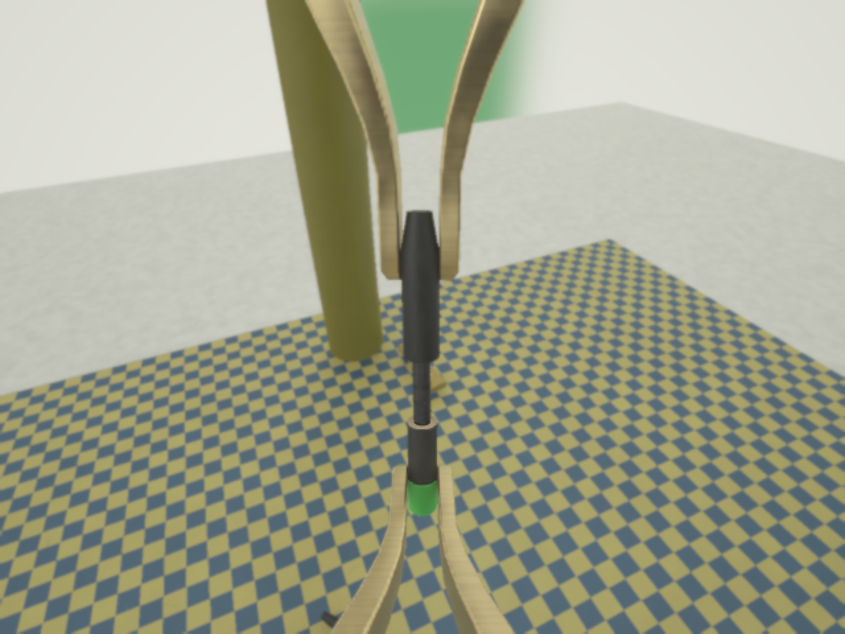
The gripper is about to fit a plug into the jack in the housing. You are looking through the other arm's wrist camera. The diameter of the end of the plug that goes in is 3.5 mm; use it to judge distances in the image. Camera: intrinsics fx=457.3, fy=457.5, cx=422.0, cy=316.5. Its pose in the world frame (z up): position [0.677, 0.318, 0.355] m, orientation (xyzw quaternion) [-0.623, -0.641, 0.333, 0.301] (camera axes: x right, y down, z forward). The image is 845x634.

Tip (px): [422, 420]
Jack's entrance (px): [422, 421]
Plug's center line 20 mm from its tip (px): [420, 326]
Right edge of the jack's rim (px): [430, 421]
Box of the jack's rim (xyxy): [413, 417, 430, 426]
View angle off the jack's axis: 58.7°
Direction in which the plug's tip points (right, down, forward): [0.01, 0.95, 0.32]
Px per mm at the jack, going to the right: 4.3
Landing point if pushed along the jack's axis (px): [422, 455]

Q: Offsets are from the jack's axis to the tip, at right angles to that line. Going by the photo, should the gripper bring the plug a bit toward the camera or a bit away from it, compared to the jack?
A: A bit away from the camera, 12.8 mm.

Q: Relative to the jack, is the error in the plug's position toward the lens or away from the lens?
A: Toward the lens

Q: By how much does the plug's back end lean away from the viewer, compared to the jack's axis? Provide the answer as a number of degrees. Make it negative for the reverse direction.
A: 0.0

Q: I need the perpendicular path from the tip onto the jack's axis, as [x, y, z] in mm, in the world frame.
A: [-12.2, -0.7, -4.0]

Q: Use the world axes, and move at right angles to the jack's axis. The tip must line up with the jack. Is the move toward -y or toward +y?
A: -y

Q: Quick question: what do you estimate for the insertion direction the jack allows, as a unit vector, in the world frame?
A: [0.31, -0.01, -0.95]
